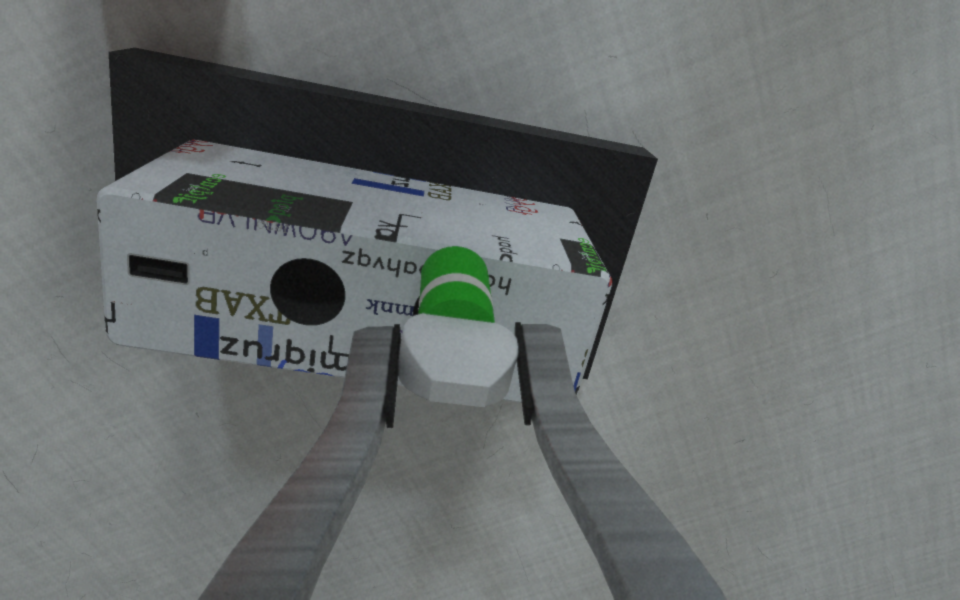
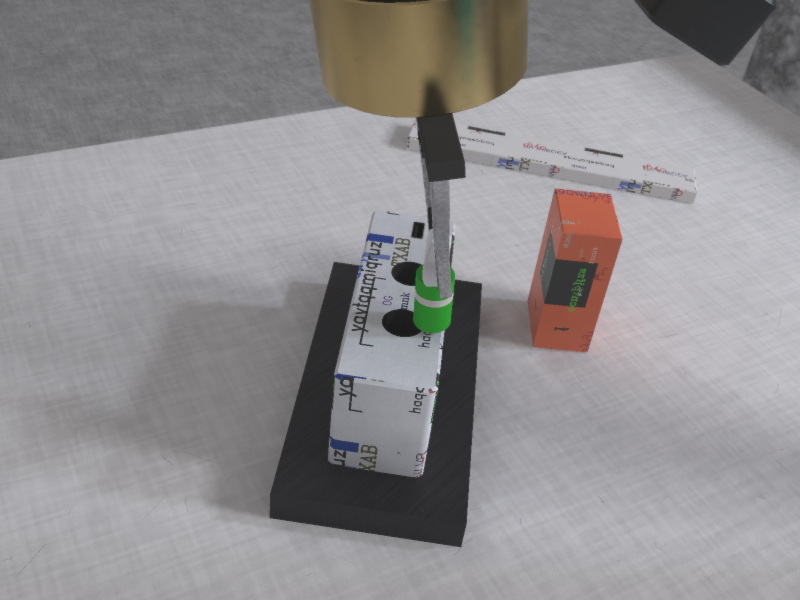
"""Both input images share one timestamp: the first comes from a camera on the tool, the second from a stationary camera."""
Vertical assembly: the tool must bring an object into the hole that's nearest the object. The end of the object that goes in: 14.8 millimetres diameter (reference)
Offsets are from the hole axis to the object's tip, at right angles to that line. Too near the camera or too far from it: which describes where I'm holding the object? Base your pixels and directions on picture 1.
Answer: Too near the camera.
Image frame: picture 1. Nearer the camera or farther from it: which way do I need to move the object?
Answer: Farther from it.
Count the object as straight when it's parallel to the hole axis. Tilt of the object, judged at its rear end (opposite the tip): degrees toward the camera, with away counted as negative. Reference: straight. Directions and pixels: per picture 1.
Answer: -4°
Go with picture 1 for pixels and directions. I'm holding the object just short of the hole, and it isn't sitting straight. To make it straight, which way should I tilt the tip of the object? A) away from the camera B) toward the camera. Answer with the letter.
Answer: A
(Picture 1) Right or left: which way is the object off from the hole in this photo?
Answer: It's off to the right.
